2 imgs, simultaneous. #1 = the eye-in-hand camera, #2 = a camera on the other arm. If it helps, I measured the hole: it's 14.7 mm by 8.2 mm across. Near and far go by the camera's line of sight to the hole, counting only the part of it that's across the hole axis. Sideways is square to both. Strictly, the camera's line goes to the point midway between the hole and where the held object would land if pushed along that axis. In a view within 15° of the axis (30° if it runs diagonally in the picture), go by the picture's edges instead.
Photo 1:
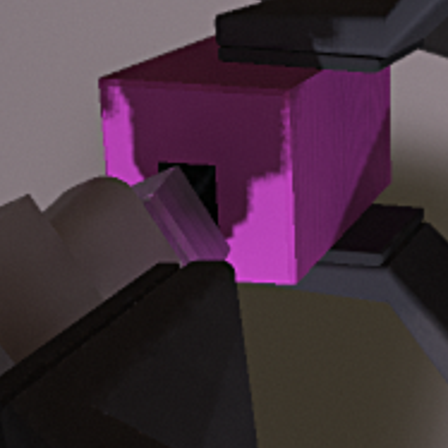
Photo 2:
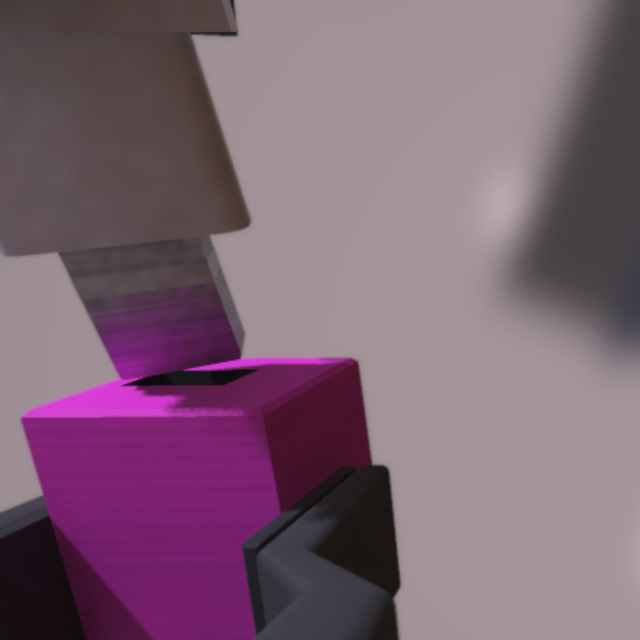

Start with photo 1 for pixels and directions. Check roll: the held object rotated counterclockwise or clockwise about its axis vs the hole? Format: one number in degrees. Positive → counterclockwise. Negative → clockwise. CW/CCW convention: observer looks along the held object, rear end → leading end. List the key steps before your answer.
Across its leading end, its midline runs from x=152, y=177 to x=204, y=257
Matched to the hole, that would run from x=176, y=172 to x=181, y=262
So it's rolled about 26° counterclockwise
Answer: 26
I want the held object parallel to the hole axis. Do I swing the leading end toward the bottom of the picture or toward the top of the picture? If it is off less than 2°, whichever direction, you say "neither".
Down
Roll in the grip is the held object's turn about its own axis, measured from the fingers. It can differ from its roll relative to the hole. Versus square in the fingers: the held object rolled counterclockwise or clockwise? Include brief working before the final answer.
Across its leading end, its midline runs from x=152, y=177 to x=204, y=257
Square in the fingers, that would run from x=171, y=173 to x=186, y=262
So it's rolled about 21° counterclockwise
Answer: Counterclockwise
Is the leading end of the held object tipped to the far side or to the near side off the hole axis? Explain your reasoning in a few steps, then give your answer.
Leading end at x=179, y=218
20 mm back along its center line: x=139, y=275
If it were straight, that would be at x=97, y=275
The difference has a component of 27.7 px to the near side
At about 7.42 px/mm, that's 27.7 / 7.42 = 3.7 mm
Its rear end leans asin(3.7 / 20) = 11° that way, so its leading end points to the far side
Answer: Far side
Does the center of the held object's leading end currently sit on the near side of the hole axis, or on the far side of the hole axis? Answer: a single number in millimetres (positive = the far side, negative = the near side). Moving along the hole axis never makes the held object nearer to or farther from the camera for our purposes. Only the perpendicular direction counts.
0.0
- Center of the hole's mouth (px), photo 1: x=189, y=211
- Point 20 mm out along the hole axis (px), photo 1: x=111, y=265
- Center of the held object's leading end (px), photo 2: x=188, y=358
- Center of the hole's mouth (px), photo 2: x=192, y=377
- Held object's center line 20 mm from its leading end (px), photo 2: x=132, y=225
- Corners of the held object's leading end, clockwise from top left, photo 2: x=136, y=357, x=244, y=338, x=240, y=359, x=125, y=380
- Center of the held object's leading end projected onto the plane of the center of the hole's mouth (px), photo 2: x=192, y=377
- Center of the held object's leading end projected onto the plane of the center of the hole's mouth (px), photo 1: x=189, y=211
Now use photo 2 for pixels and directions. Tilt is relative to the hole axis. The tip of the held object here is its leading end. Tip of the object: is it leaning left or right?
Right.
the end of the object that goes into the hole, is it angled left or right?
right
